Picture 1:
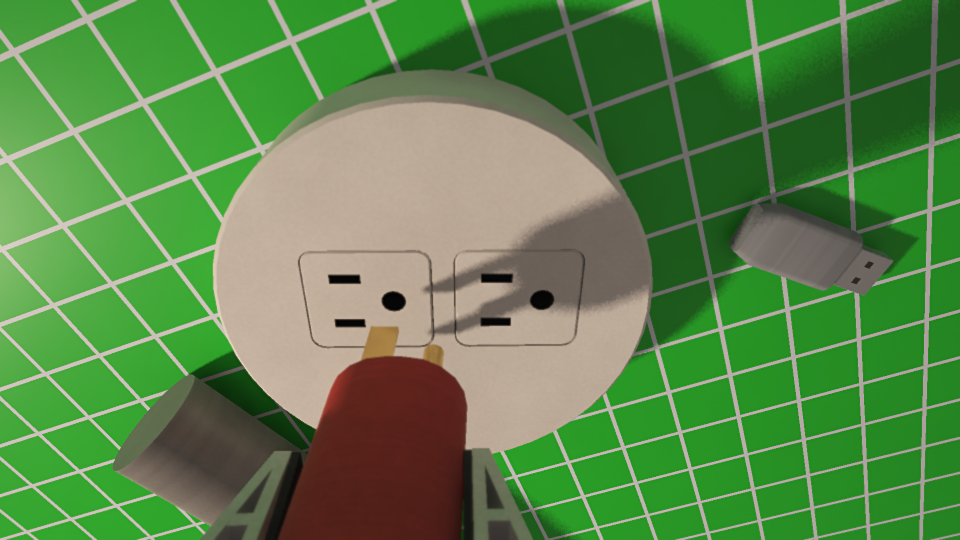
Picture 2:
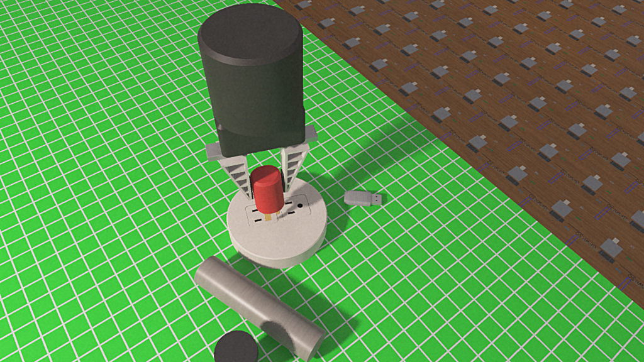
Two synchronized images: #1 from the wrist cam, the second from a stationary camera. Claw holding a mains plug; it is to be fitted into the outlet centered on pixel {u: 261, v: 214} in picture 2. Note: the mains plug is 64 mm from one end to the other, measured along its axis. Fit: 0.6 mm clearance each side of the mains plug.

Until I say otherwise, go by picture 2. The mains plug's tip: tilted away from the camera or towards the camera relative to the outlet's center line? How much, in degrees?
Towards, 3°
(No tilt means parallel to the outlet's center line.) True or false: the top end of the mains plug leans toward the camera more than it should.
False
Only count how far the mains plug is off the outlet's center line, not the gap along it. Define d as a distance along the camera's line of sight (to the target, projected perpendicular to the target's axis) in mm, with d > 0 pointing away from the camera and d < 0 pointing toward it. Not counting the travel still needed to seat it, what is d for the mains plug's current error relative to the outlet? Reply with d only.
-7
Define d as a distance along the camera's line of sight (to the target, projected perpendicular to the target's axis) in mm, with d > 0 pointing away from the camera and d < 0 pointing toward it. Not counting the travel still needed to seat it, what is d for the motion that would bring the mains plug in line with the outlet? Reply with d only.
7
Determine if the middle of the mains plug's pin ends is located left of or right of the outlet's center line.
Right
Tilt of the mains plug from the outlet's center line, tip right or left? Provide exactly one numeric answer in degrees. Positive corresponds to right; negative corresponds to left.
3
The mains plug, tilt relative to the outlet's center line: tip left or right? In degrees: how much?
Right, 3°
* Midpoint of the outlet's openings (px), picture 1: (369, 301)
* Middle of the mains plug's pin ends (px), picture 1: (408, 350)
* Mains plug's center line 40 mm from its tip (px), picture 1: (382, 486)
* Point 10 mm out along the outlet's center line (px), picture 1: (363, 327)
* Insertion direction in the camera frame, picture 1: [-0.03, -0.53, 0.85]
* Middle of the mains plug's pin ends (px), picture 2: (272, 214)
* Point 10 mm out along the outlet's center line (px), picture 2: (261, 208)
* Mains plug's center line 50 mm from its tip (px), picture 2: (266, 183)
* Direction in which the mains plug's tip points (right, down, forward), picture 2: [0.02, 0.63, 0.77]
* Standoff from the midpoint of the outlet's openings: 8 mm
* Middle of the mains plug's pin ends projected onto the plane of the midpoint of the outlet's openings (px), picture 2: (272, 218)
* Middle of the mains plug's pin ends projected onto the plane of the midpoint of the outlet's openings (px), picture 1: (411, 328)
